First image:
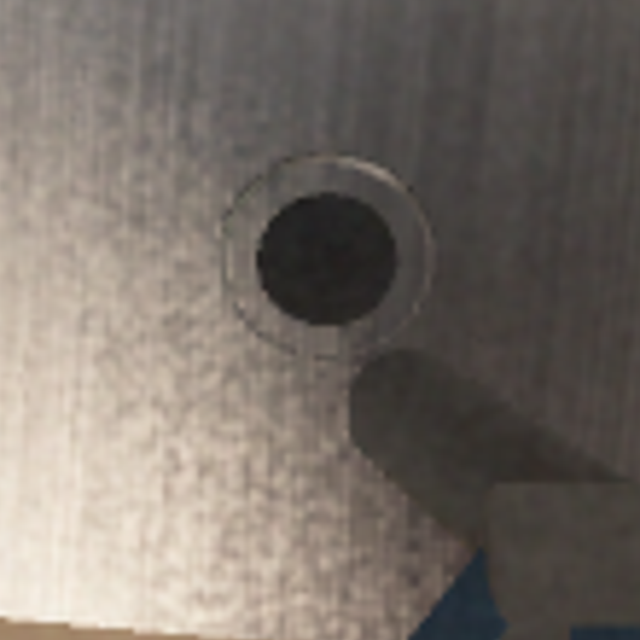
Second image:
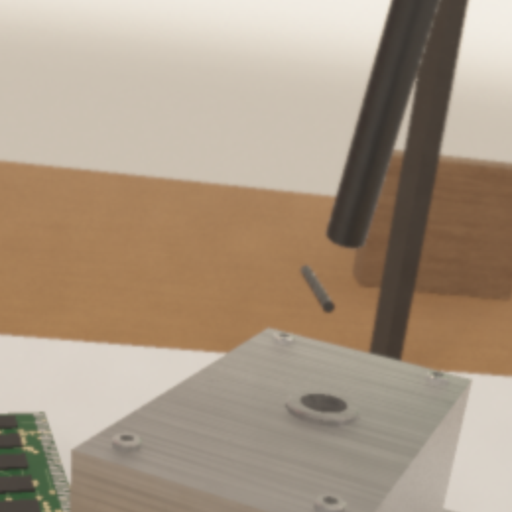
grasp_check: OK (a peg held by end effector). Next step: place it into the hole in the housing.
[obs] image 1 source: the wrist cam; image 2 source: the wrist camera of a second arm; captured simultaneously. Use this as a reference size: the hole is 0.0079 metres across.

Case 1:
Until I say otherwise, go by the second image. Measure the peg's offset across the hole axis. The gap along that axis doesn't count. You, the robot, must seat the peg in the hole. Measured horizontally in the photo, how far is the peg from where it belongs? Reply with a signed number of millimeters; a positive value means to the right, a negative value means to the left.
-1 mm

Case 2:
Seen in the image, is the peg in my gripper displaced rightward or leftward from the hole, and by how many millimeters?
Leftward, 1 mm

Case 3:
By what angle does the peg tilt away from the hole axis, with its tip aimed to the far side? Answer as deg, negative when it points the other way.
10

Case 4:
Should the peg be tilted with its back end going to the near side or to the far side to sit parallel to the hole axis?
far side

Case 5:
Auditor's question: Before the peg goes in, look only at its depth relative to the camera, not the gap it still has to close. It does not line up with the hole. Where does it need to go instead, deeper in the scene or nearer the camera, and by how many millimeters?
Deeper in the scene, 3 mm

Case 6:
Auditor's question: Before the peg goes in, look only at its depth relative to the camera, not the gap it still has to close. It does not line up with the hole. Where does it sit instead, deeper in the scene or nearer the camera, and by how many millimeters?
Nearer the camera, 3 mm

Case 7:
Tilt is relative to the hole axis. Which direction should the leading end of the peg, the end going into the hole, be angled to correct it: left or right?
right

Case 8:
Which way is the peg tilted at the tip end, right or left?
Left
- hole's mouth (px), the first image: x=326, y=260
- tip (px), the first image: x=406, y=409
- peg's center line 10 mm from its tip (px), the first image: x=449, y=442
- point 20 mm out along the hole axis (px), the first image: x=333, y=366
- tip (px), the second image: x=344, y=240
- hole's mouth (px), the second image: x=323, y=403
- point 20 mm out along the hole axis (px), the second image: x=342, y=283
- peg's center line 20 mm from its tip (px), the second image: x=384, y=103
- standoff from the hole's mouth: 27 mm
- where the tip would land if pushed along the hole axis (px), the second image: x=318, y=410
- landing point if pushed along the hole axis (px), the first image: x=387, y=258

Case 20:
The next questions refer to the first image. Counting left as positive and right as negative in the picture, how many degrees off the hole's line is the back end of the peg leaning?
-9°

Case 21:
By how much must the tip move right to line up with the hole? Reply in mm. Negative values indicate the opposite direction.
-3

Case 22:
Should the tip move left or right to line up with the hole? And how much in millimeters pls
3 mm left
